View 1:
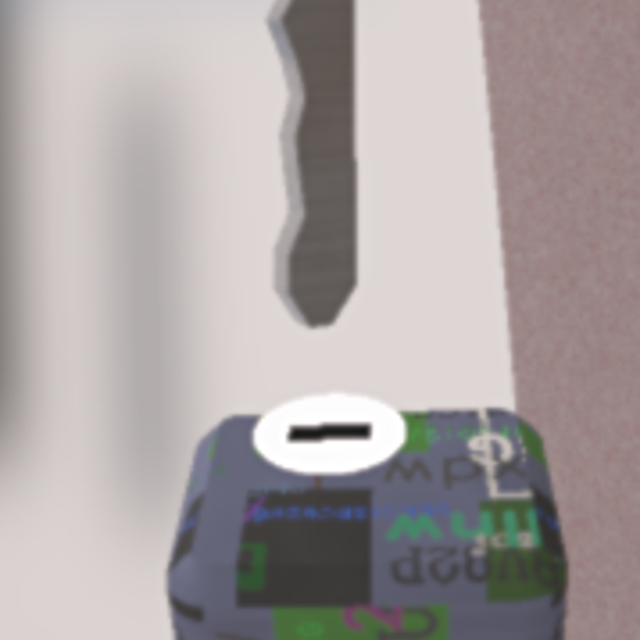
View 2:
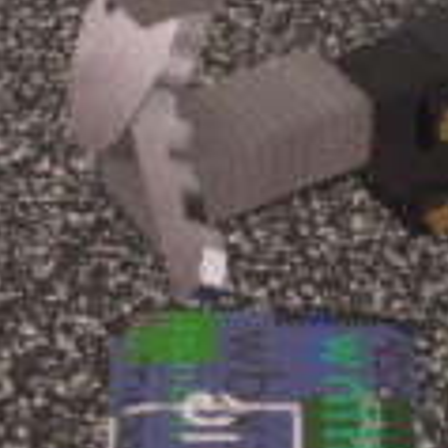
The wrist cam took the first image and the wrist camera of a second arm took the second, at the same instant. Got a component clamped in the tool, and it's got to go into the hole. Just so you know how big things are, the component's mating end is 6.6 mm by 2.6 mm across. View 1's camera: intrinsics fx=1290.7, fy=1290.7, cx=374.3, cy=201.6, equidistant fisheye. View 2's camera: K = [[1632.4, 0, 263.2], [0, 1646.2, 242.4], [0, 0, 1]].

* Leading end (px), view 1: (313, 323)
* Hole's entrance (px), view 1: (329, 432)
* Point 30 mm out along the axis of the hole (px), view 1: (311, 84)
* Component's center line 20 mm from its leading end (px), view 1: (309, 67)
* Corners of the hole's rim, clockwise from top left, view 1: (288, 423), (372, 422), (372, 441), (285, 443)
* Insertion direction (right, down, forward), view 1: [0.03, 0.94, 0.35]
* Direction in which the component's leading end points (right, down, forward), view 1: [0.01, 0.99, 0.14]
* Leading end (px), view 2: (207, 292)
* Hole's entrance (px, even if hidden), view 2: (180, 384)
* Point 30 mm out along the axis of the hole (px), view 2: (191, 169)
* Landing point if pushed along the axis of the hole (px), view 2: (203, 380)
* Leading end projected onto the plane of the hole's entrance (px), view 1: (321, 446)
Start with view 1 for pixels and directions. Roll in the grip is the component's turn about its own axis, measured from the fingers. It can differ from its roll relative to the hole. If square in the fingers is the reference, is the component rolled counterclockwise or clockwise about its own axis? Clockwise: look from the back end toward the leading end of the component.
Counterclockwise
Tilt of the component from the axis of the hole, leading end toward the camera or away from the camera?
Toward
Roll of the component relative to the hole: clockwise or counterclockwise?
Counterclockwise
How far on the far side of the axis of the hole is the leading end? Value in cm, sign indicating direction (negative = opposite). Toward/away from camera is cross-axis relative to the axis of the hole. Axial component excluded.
-0.21
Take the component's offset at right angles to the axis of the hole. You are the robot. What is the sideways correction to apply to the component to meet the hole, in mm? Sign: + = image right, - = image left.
+0.8 mm
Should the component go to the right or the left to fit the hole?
It should go to the right.
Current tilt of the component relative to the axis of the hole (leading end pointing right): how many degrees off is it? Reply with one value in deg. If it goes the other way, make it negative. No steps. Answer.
-2
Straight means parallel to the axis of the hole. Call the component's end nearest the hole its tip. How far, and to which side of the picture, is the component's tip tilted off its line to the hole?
2° to the left
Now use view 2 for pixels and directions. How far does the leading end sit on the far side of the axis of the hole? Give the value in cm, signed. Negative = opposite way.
-0.08
